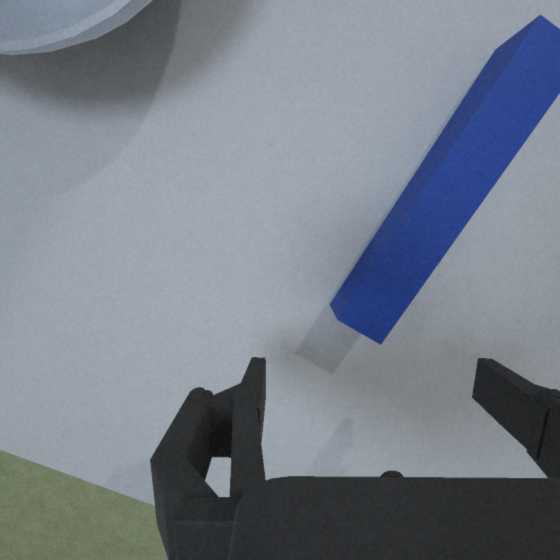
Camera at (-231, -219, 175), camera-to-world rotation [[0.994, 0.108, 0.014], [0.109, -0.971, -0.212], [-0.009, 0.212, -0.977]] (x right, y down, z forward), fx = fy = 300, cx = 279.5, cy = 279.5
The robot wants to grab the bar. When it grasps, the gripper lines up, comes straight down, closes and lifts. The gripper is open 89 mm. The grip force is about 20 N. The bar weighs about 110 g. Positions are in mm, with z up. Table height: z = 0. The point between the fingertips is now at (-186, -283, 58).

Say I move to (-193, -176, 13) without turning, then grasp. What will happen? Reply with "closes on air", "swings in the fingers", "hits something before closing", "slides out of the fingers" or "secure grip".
hits something before closing

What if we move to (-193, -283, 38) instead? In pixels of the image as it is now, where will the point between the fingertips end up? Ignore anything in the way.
(344, 354)

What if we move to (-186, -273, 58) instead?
(373, 357)
